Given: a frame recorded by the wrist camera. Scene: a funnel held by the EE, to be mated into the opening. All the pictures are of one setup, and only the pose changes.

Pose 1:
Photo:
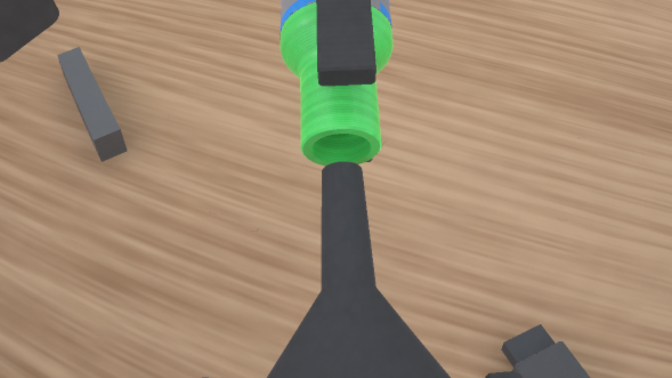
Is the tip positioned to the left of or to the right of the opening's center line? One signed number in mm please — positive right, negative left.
-0.1
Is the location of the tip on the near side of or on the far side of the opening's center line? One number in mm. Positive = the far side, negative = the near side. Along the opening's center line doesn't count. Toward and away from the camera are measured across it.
-0.5
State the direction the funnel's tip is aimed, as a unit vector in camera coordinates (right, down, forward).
[-0.09, -0.86, 0.50]

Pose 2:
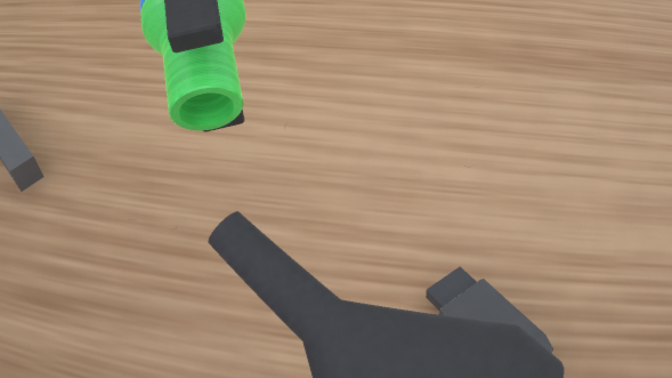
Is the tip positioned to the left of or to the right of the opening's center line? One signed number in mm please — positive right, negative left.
-0.6
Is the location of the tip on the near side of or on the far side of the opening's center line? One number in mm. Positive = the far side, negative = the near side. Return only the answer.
-7.0
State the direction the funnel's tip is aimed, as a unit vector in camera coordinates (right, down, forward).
[-0.75, -0.64, 0.17]

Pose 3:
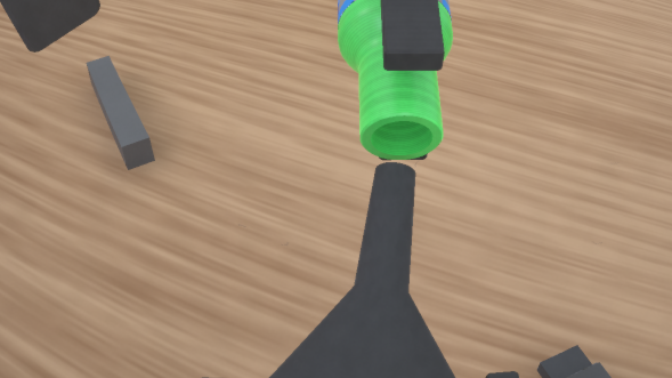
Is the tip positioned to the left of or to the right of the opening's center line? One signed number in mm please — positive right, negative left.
-1.6
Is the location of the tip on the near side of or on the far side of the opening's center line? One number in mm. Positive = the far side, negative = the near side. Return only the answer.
4.4
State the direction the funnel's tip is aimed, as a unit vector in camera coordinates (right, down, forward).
[0.11, -0.86, 0.50]

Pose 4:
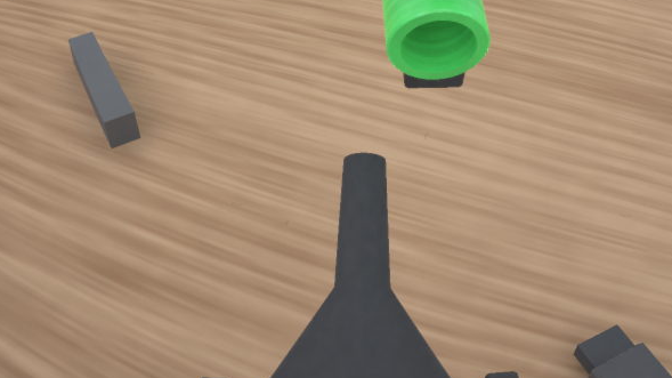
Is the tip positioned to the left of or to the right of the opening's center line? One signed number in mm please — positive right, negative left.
-14.4
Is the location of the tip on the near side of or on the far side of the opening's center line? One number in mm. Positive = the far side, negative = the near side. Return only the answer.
27.7
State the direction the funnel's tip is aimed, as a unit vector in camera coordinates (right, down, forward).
[0.00, -0.92, 0.39]

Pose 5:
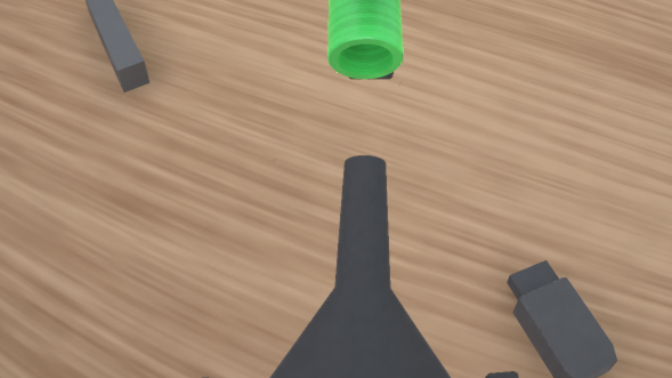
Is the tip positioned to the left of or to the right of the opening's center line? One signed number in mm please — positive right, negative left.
-0.5
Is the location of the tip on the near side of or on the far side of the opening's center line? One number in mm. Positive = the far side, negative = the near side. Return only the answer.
-2.7
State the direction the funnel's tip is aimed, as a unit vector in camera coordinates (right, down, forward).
[0.00, -0.90, 0.43]

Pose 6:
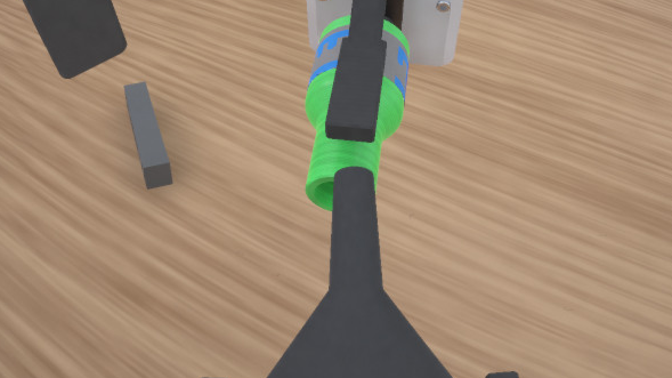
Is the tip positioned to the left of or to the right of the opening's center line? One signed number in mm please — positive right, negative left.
2.4
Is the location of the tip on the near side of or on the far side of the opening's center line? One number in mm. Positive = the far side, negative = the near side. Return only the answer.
-19.2
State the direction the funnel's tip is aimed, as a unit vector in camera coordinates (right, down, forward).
[-0.05, -0.83, 0.55]

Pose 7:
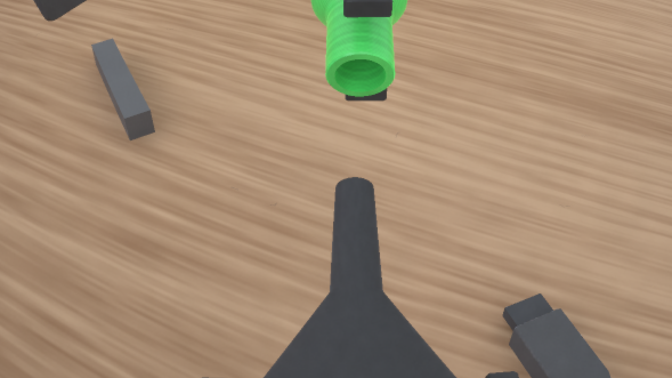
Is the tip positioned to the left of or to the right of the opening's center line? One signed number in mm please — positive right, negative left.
-1.7
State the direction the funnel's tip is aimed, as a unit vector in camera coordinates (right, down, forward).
[-0.05, -0.76, 0.64]

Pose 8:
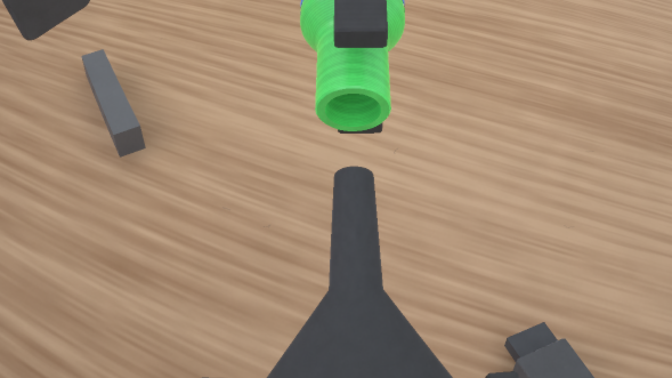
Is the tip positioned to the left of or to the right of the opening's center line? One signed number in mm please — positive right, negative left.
0.0
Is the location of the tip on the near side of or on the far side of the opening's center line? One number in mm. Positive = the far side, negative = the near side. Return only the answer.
0.0
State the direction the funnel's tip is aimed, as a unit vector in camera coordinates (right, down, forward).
[-0.05, -0.83, 0.55]
